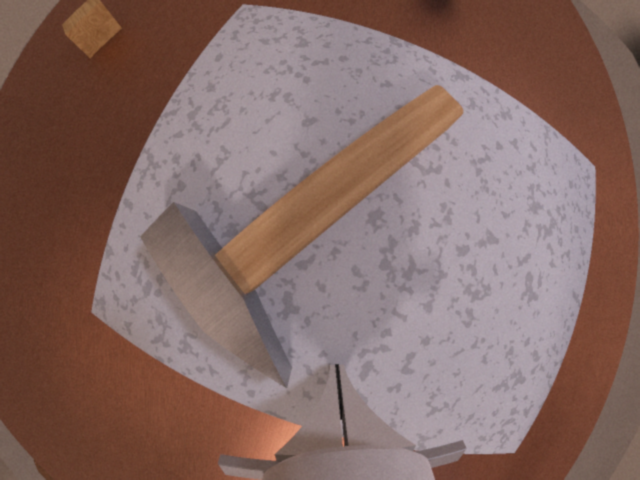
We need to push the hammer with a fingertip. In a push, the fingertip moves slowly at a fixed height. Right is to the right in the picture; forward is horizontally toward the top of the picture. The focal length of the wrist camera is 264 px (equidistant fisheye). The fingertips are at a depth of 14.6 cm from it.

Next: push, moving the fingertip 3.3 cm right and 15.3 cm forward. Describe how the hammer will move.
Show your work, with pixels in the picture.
The push goes from (336, 373) to (387, 128).
In the picture, it goes mostly up.
The center of mass is at (223, 274). Projected to the push's height, it's at (229, 273).
The push's line passes right of the center of mass.
Pushing up, right of the center of mass, turns it counterclockwise.
Answer: It slides, and turns counterclockwise by about 15° (seen from above).

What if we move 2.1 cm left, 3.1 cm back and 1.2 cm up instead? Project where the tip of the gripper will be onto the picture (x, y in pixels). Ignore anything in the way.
(302, 423)
